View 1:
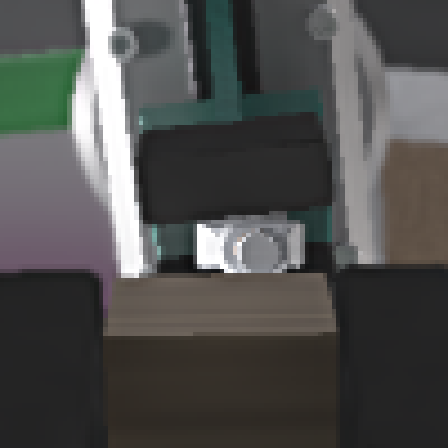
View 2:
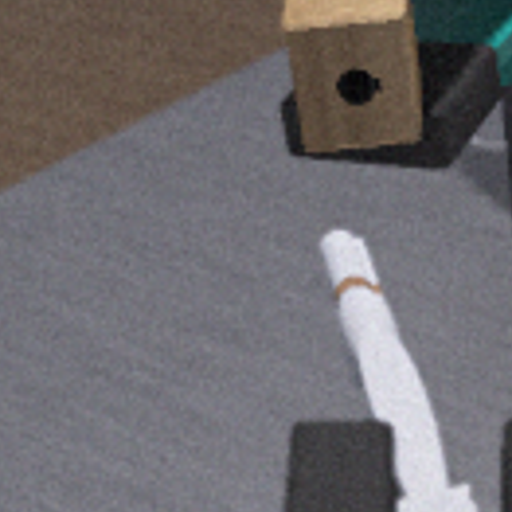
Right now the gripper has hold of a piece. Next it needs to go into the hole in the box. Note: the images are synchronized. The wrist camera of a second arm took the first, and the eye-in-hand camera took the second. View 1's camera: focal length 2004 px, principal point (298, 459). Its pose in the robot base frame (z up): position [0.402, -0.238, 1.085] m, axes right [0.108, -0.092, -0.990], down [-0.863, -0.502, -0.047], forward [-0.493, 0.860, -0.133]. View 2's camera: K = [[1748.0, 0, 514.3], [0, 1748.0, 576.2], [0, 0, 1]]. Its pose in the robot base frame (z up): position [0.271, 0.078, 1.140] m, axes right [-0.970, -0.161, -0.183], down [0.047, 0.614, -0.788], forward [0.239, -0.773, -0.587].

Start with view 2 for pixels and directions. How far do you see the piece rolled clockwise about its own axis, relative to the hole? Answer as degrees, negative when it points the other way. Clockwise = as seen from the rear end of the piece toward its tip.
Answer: -1
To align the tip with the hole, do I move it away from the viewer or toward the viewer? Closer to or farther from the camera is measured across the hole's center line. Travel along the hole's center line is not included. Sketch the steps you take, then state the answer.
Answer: View 2: tip at (338, 246), hole at (356, 87)
View 1: tip at (259, 255), hole at (223, 364)
Let g be the gap along the axis, d the offset away from view 2's camera, and s the offset to the right in view 2
s ≈ -0.7 mm
In view 2 it looks 15.6 mm out along the axis: 0.42 g + 0.91 d = 15.6
In view 1 it looks 3.4 mm across the axis (right is positive): 0.98 d + 0.21 s = 3.4
Solving: g = 29.3 mm, d = 3.6 mm
=> toward
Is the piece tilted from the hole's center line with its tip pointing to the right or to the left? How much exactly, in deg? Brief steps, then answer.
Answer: Tip at (338, 246)
30 mm back along its center line: (392, 406)
If it were straight, that would be at (326, 418)
The difference has a component of 64.8 px to the right
At about 11.44 px/mm, that's 64.8 / 11.44 = 5.7 mm
Its rear end leans asin(5.7 / 30) = 11° that way, so its tip points to the left
=> 11 degrees left
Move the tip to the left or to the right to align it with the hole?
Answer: right
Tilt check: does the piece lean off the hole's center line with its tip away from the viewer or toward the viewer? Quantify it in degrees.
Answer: 3 degrees away
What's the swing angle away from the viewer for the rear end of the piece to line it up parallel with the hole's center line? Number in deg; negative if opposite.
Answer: 3
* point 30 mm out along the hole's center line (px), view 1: (221, 270)
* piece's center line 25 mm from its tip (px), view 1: (252, 247)
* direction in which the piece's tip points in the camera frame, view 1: [0.05, 0.13, -0.99]
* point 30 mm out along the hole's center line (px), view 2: (347, 218)
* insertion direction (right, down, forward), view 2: [-0.04, -0.65, 0.76]
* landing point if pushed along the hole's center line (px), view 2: (347, 116)
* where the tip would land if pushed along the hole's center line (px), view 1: (268, 344)
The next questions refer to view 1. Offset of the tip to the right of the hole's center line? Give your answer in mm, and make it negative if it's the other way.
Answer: 3.4
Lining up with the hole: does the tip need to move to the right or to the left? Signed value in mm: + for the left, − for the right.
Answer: 3.4
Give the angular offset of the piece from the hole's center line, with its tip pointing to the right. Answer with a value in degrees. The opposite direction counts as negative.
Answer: 1
